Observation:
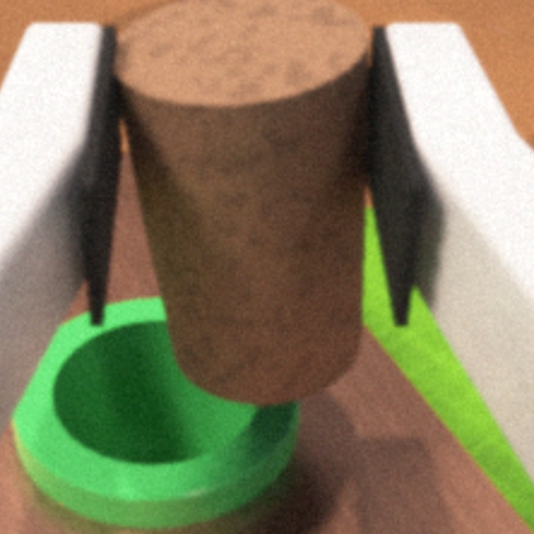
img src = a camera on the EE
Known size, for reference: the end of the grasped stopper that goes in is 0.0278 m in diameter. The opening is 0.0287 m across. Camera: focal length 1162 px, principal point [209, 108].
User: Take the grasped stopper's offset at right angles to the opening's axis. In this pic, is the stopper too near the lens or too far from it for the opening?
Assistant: Too near
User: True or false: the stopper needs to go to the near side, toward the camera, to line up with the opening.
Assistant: False
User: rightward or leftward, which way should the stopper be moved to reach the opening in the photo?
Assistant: leftward
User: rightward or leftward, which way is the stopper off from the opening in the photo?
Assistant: rightward
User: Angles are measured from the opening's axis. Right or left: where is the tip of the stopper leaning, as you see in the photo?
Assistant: right
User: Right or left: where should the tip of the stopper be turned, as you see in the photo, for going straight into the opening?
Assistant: left
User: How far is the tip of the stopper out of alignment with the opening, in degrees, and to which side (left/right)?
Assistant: 5.7 degrees, right
